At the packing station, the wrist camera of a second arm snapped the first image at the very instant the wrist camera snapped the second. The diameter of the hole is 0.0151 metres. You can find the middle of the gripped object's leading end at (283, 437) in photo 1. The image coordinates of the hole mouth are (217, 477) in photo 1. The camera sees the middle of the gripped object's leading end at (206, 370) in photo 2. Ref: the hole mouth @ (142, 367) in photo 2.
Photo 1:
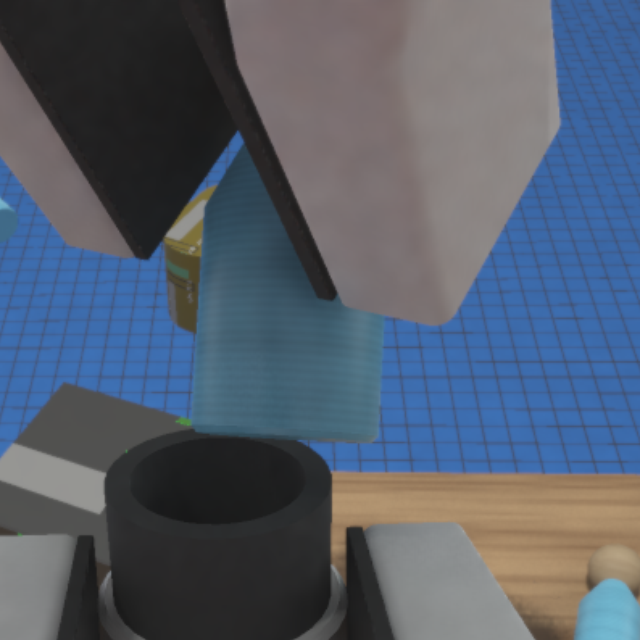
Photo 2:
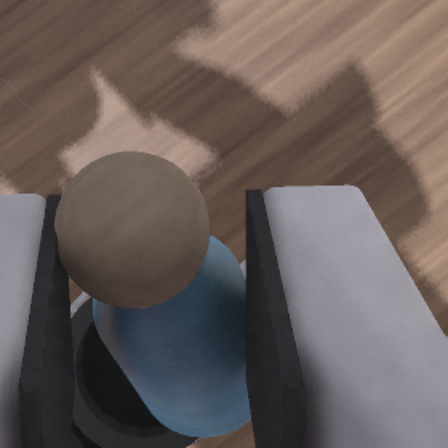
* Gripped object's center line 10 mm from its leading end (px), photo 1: (290, 313)
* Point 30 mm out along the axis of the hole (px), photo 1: (203, 125)
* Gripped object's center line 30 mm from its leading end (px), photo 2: (136, 237)
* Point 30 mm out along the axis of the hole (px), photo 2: (138, 390)
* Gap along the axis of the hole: 5.9 mm
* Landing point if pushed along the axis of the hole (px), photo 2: (204, 366)
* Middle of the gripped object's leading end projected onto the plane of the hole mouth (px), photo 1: (283, 501)
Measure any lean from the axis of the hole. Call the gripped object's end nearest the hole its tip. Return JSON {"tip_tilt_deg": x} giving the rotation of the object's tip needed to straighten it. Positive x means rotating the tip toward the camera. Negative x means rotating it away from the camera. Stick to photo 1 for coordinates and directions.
{"tip_tilt_deg": -29}
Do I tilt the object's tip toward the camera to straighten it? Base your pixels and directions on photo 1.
No.
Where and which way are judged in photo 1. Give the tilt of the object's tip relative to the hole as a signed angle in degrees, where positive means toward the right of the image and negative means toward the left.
-5°
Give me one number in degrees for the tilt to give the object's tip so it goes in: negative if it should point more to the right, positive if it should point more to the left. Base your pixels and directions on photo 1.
-5°
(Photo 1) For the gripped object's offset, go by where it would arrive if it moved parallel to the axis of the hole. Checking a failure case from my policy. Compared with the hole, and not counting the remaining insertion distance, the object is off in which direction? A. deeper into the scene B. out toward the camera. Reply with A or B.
B
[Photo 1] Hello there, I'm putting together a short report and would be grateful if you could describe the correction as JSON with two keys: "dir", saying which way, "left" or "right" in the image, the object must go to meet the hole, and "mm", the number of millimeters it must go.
{"dir": "left", "mm": 5.5}
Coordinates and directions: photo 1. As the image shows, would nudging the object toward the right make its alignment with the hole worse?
Yes
